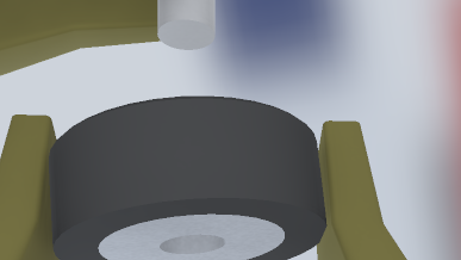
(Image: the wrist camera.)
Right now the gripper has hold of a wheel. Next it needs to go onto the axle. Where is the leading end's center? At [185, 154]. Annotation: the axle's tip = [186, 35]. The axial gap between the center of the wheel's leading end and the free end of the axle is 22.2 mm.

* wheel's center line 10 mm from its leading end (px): [190, 211]
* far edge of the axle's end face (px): [186, 49]
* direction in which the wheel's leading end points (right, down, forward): [-0.10, -0.97, 0.20]
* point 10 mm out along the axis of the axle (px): [185, 88]
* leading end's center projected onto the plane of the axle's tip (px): [186, 35]
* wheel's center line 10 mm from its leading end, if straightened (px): [184, 211]
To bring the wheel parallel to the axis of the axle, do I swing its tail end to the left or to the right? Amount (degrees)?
5.0° left
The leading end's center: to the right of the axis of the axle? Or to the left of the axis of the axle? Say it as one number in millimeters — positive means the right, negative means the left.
0.0
